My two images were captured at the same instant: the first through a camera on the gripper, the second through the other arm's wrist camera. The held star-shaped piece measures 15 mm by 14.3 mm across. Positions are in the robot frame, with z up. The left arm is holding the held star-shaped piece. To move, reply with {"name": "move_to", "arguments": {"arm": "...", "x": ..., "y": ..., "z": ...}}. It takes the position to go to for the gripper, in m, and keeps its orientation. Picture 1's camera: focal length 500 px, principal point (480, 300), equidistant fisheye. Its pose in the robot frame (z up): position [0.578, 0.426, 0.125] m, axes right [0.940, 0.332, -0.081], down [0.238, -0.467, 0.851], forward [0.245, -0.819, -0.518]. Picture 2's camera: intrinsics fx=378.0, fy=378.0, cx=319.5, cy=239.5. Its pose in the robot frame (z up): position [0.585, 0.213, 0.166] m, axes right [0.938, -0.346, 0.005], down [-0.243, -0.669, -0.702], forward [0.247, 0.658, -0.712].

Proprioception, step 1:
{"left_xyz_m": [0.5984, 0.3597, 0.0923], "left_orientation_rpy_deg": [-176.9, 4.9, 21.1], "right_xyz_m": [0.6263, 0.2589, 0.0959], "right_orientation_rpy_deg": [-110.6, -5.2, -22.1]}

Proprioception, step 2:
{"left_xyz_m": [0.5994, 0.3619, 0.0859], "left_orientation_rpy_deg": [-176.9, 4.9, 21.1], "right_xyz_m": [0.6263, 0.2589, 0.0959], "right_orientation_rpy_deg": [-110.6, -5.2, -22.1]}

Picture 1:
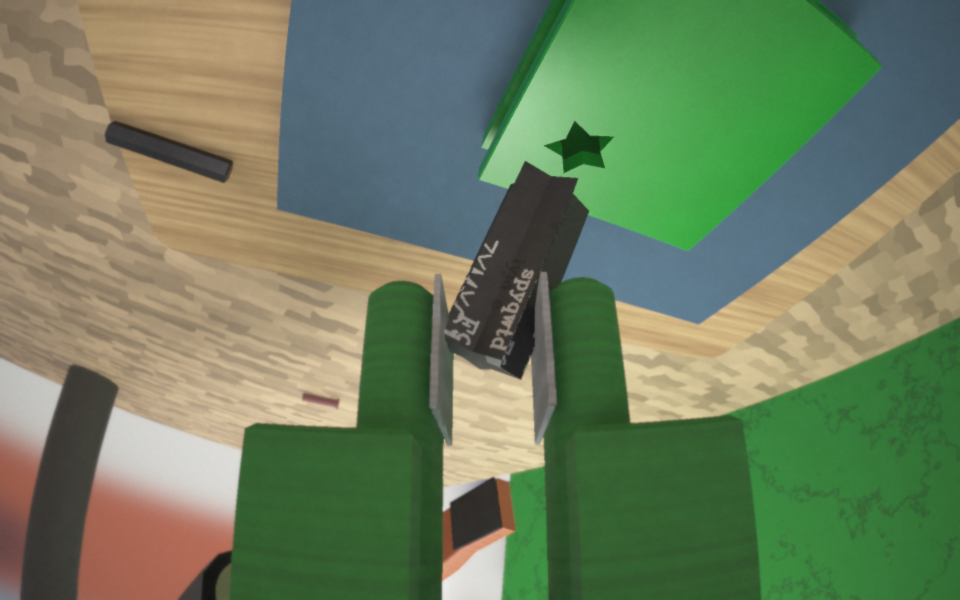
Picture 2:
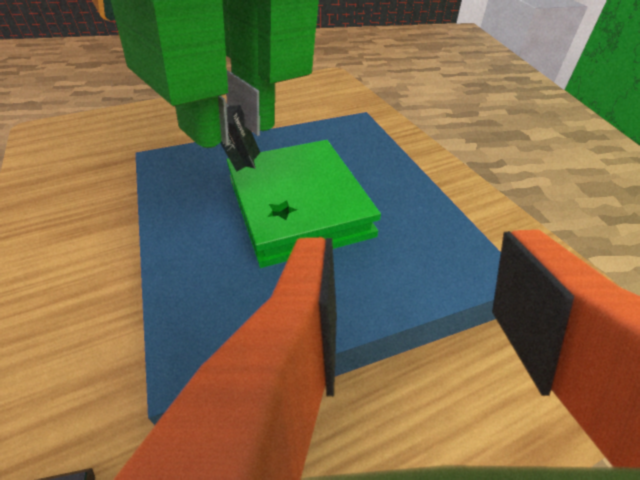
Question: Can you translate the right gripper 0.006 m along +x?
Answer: {"name": "move_to", "arguments": {"arm": "right", "x": 0.6323, "y": 0.2589, "z": 0.0959}}
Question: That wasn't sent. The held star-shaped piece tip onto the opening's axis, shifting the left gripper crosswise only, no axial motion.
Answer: {"name": "move_to", "arguments": {"arm": "left", "x": 0.6123, "y": 0.3518, "z": 0.0859}}
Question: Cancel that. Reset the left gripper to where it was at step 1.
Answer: {"name": "move_to", "arguments": {"arm": "left", "x": 0.5984, "y": 0.3597, "z": 0.0923}}
